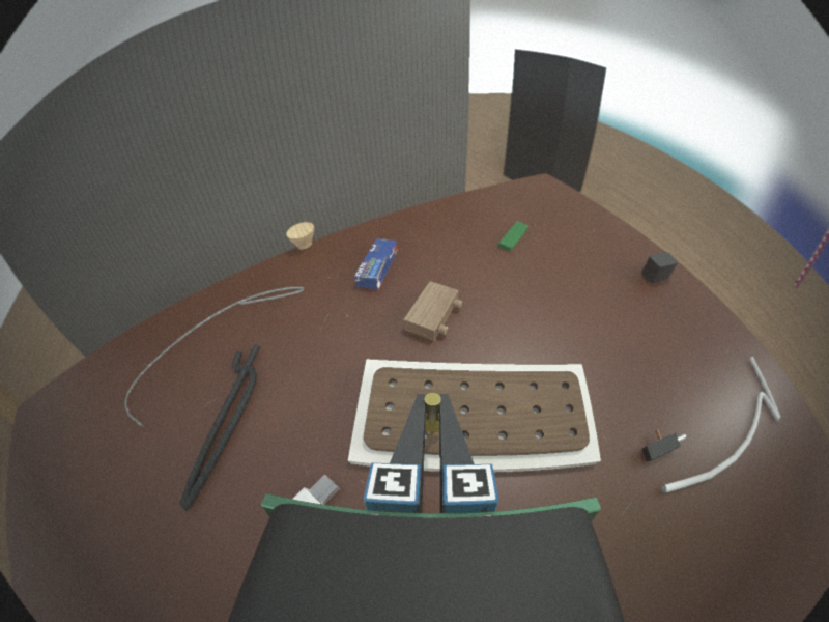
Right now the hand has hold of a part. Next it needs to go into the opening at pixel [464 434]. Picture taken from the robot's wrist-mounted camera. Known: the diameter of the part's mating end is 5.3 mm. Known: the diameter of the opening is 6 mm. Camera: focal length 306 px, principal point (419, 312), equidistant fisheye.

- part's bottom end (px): (432, 431)
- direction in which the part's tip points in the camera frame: [0.03, 0.66, 0.75]
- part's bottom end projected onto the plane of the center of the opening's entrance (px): (432, 433)
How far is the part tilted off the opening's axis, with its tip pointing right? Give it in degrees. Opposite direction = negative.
0
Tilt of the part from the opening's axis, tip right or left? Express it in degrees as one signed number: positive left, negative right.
0
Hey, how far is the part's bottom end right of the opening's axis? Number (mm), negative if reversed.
-19.4
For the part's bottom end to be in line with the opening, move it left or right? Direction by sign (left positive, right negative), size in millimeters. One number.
-19.4
